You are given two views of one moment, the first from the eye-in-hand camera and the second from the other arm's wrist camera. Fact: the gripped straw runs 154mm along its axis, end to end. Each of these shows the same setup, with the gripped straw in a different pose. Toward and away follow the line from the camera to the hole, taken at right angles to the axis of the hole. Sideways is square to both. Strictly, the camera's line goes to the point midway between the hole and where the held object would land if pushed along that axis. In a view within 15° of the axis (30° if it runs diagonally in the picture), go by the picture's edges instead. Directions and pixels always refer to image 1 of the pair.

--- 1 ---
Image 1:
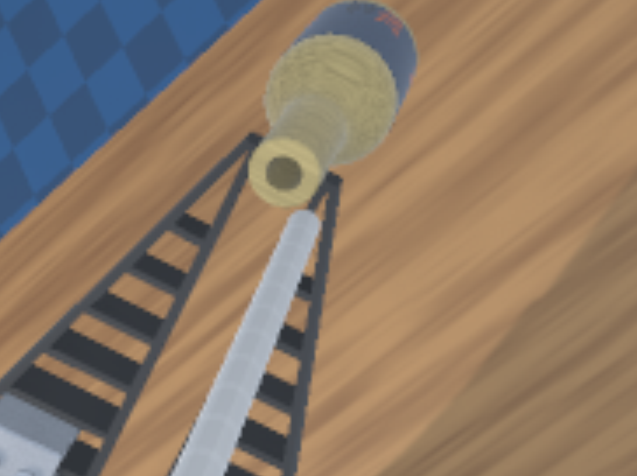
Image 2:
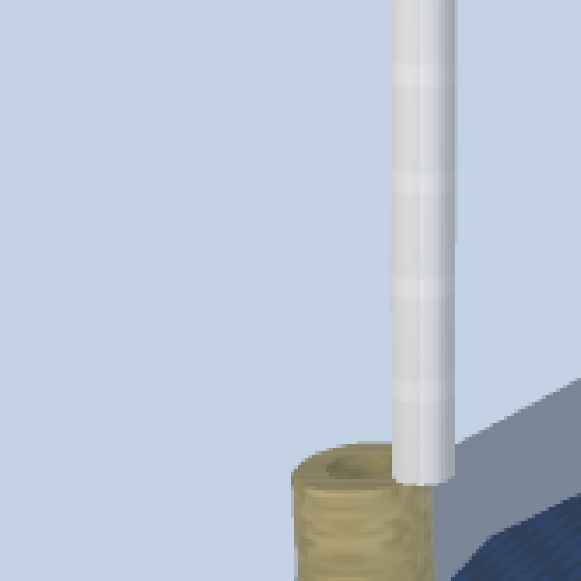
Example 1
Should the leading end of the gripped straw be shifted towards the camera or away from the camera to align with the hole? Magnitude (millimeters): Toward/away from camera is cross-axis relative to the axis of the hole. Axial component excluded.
6 mm towards
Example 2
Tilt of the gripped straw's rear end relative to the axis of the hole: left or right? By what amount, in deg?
2 degrees right
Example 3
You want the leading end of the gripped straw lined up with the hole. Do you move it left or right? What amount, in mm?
8 mm left
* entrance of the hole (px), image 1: [283, 173]

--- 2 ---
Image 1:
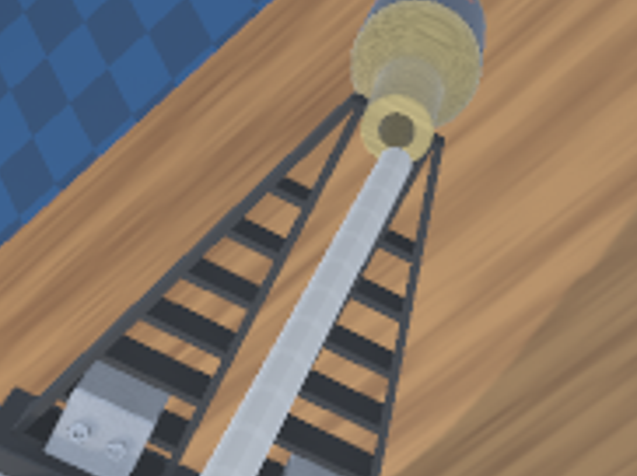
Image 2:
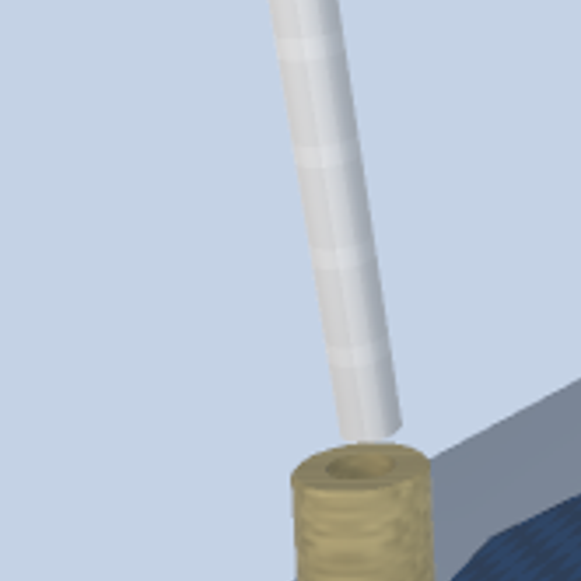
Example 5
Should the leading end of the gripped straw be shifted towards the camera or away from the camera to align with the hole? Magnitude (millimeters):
4 mm towards
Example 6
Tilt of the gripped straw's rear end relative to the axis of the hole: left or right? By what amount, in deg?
5 degrees left
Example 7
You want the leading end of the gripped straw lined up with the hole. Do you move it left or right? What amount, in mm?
1 mm left
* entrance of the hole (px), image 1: [396, 130]

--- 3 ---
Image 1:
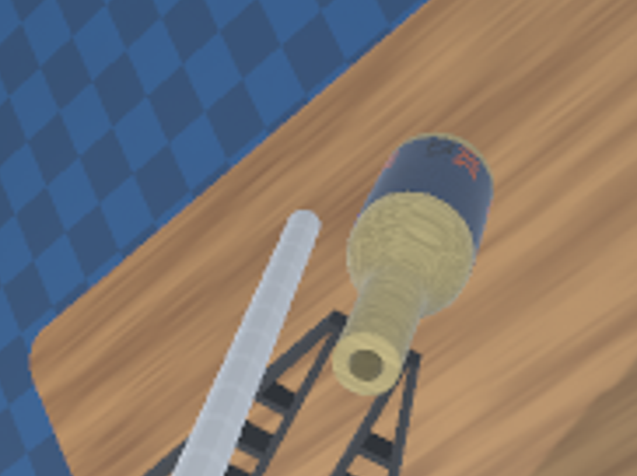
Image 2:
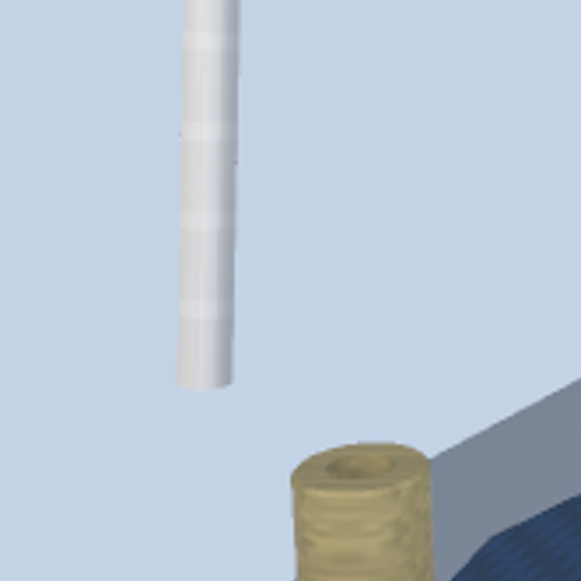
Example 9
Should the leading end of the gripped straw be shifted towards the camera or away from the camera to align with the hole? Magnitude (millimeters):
21 mm away
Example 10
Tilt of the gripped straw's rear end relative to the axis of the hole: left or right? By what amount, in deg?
3 degrees right
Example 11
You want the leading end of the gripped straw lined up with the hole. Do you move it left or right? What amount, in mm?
21 mm right
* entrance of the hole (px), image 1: [365, 365]
